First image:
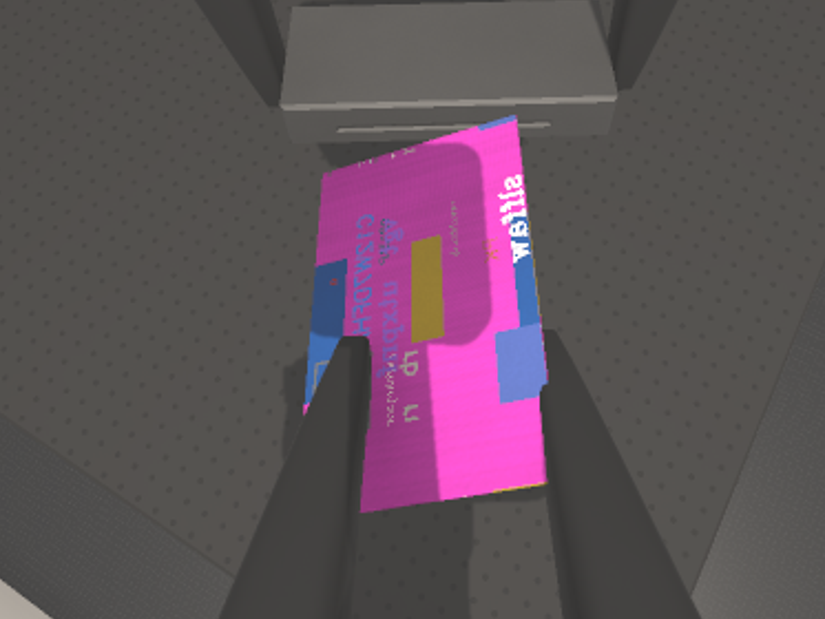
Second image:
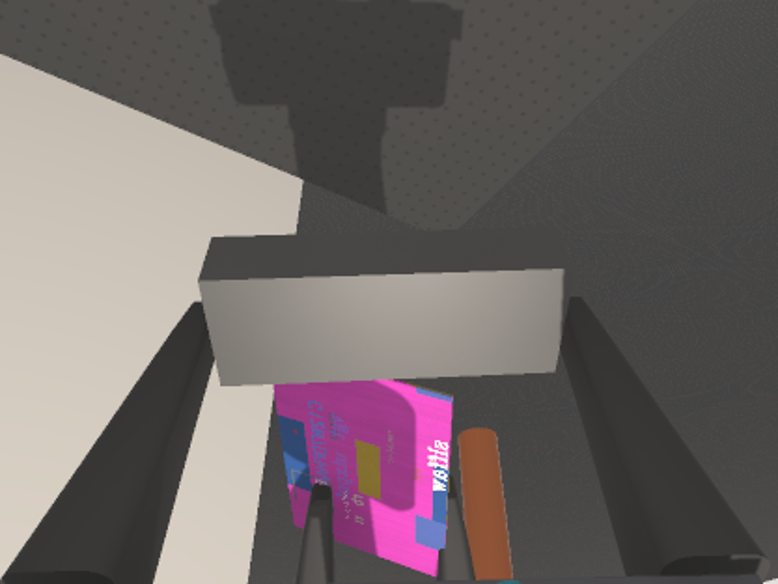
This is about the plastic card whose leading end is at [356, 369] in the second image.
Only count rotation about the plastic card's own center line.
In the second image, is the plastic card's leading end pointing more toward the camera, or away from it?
Toward

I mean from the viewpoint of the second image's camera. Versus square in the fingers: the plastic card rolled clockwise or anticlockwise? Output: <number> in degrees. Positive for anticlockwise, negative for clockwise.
-23

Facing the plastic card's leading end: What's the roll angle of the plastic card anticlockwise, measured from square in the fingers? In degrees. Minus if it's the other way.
-23

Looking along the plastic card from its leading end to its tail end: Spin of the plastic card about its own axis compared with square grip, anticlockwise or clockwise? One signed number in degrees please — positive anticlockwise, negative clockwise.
-23
